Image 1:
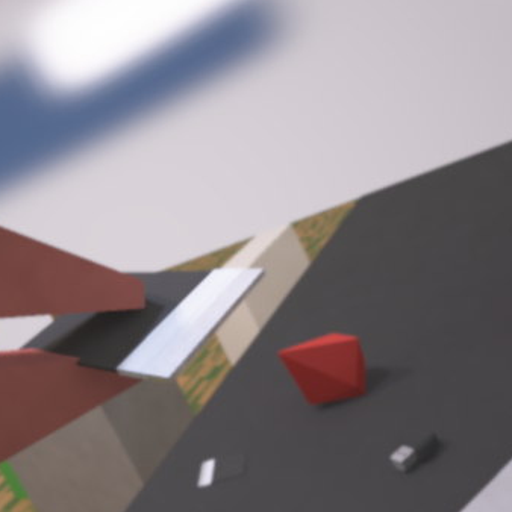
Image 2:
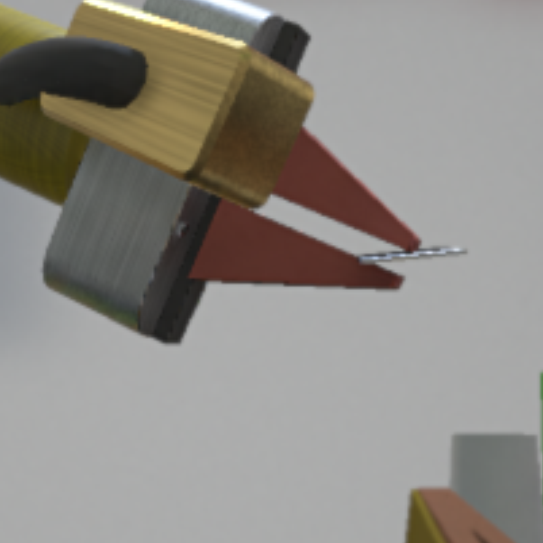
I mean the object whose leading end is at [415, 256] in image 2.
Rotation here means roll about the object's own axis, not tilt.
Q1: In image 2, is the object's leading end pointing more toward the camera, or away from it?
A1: toward
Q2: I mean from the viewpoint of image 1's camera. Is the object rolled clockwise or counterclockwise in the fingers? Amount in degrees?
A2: counterclockwise, 29 degrees
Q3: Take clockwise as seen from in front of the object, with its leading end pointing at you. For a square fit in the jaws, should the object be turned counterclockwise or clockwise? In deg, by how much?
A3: clockwise, 29 degrees
